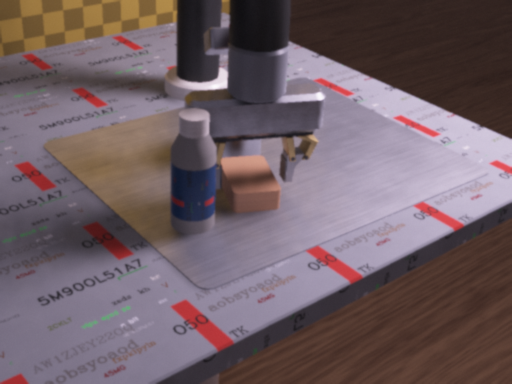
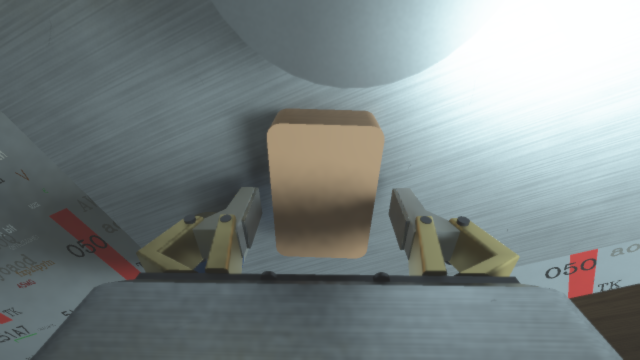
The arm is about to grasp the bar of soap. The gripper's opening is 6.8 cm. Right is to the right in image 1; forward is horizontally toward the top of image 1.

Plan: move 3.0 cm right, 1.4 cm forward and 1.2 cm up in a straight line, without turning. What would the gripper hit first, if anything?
The bar of soap
